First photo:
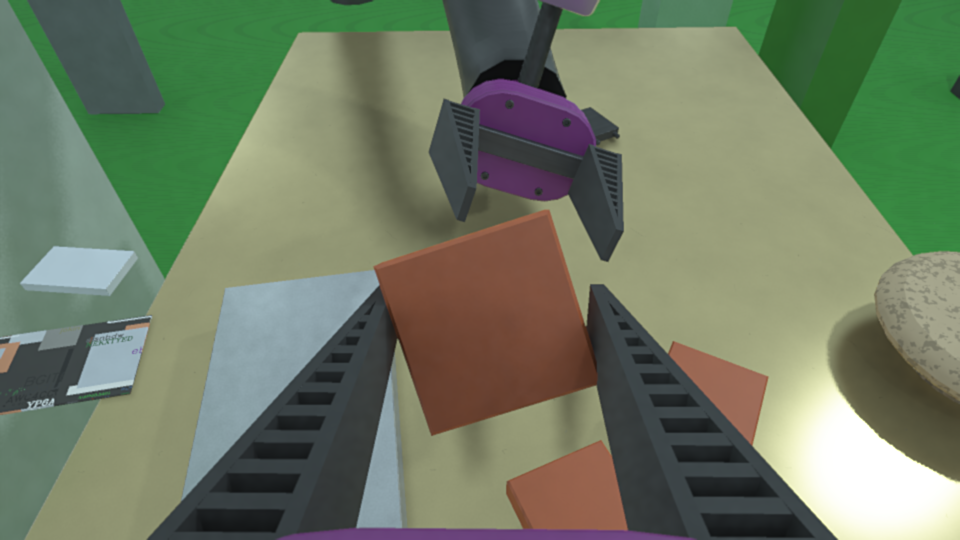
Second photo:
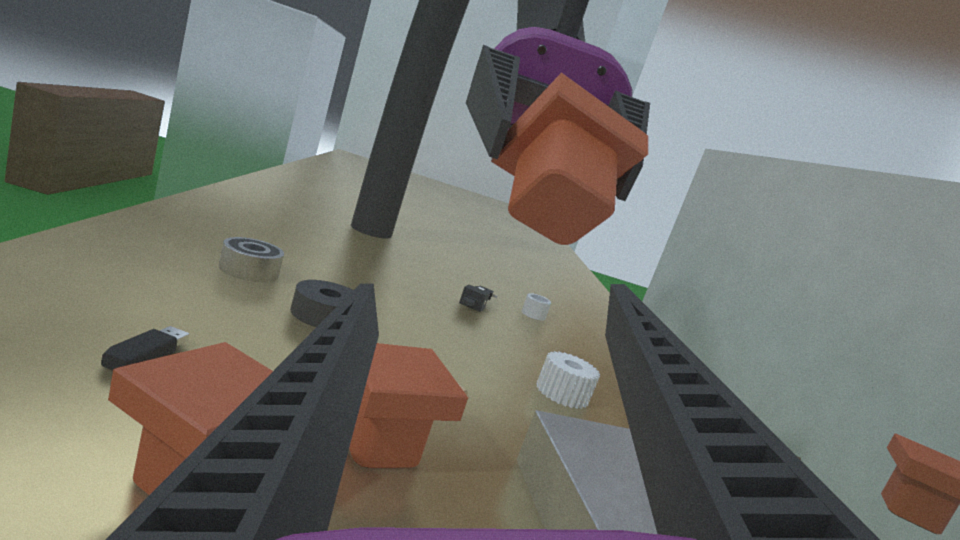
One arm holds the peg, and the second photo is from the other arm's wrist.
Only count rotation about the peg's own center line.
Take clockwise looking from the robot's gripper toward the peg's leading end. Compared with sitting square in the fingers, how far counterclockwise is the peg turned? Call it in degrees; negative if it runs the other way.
17.9
